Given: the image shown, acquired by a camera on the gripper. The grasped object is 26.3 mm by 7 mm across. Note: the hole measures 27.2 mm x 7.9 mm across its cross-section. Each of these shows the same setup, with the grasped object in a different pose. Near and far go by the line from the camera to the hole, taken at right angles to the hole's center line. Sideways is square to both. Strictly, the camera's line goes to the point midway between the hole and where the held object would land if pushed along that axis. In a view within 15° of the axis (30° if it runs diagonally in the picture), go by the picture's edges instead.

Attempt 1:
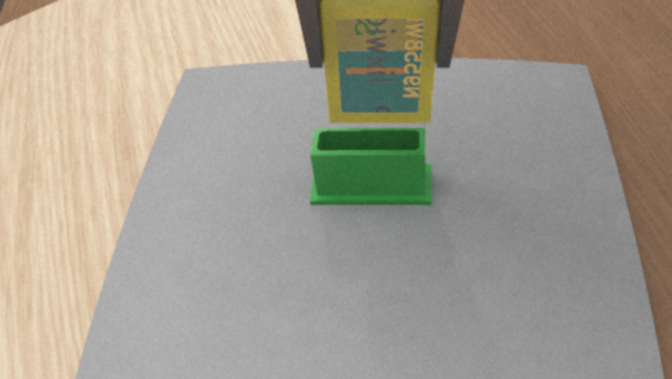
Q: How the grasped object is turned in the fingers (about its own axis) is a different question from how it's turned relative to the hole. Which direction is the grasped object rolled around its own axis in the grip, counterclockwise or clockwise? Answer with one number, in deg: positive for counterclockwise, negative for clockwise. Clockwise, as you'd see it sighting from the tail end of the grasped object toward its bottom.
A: 0
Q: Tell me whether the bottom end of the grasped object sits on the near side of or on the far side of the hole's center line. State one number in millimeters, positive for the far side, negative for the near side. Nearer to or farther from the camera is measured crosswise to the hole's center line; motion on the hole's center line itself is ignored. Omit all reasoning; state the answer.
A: 2.2
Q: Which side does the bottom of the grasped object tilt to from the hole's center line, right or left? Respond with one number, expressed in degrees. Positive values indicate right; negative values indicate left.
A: -2

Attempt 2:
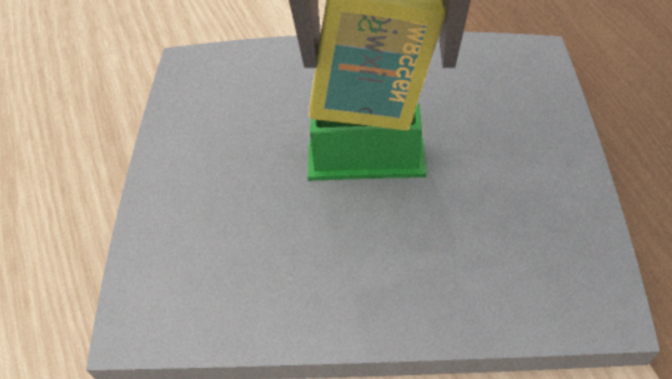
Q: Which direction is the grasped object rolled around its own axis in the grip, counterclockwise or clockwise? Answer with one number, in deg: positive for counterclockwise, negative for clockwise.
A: 1
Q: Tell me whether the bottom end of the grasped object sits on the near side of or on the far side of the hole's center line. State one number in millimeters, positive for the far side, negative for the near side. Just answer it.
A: -6.1
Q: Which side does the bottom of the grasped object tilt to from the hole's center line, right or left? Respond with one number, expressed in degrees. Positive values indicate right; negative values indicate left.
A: -11

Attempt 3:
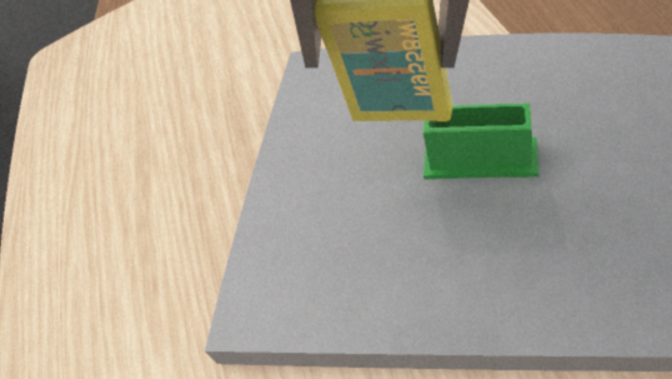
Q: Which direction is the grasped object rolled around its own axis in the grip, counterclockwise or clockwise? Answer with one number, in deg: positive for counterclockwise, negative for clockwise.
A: -11
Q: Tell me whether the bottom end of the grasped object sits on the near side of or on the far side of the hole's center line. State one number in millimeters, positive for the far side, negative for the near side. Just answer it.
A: -6.6
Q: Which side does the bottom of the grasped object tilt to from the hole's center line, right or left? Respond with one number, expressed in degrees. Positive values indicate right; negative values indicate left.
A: 1

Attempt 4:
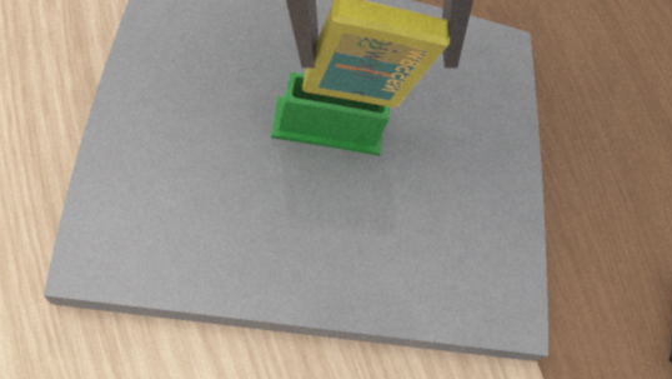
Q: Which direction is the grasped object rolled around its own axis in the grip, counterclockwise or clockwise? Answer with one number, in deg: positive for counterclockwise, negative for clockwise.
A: -5
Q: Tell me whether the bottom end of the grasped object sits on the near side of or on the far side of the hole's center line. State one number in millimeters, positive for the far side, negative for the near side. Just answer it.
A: -5.9
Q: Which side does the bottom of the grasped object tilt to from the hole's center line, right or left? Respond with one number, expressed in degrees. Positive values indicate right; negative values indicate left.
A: -4

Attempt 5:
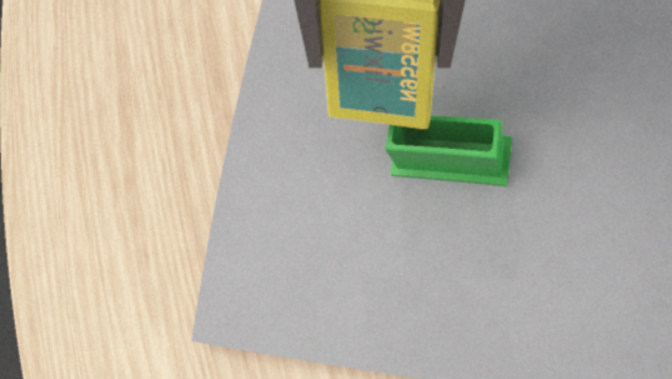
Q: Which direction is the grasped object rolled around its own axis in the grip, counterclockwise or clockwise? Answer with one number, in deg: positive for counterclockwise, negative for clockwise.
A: -11
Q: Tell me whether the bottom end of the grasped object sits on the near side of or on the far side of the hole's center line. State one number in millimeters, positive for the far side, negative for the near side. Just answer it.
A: 9.6
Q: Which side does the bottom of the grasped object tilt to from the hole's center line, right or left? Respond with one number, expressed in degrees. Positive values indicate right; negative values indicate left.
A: -21

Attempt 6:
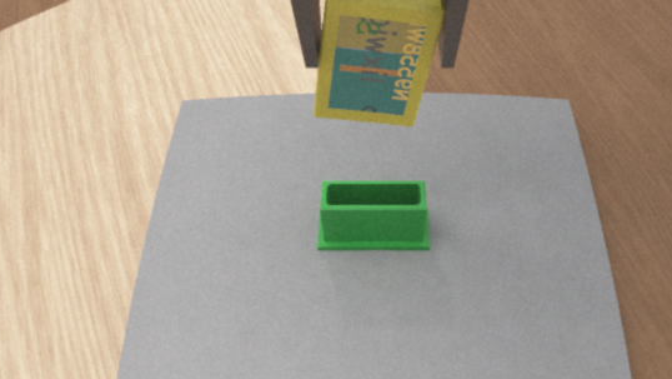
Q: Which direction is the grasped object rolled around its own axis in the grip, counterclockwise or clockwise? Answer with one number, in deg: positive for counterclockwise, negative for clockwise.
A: 0
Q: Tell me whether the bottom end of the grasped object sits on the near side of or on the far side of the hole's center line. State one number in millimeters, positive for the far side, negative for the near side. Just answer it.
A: 6.4
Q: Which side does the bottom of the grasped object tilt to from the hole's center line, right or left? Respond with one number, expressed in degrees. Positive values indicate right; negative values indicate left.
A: -9

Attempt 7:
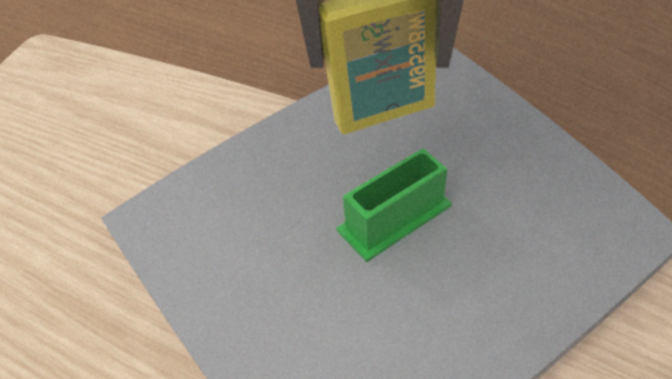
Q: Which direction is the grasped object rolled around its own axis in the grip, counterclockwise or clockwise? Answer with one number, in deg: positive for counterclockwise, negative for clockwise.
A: 21
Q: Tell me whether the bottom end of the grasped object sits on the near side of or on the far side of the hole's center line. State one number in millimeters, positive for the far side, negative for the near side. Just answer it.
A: 3.8
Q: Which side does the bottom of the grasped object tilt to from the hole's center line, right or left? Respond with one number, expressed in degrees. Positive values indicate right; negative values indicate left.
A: 3

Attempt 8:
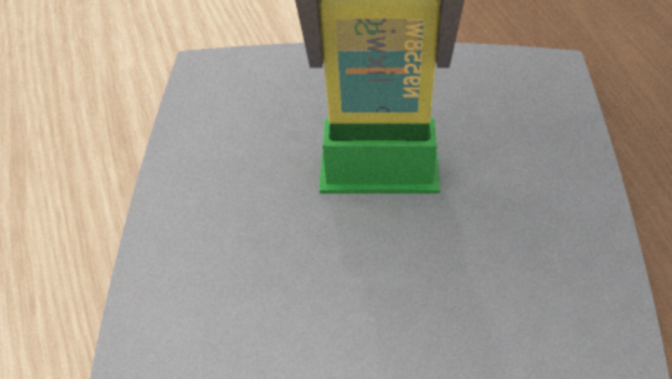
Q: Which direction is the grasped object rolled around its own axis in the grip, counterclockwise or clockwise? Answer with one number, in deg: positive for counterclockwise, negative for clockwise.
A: 0
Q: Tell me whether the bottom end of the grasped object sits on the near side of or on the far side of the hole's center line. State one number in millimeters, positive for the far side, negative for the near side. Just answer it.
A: 0.0
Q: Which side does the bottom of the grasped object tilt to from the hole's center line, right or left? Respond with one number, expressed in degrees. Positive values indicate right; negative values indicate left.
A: 0
